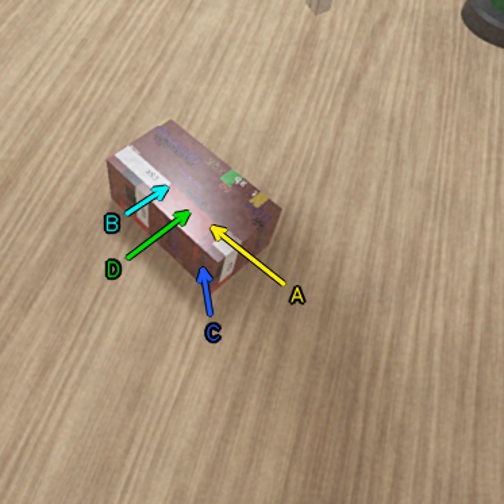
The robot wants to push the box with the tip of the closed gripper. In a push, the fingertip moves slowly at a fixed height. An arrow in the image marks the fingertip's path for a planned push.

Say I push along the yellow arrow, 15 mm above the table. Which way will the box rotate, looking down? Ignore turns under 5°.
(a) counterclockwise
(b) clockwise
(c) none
c
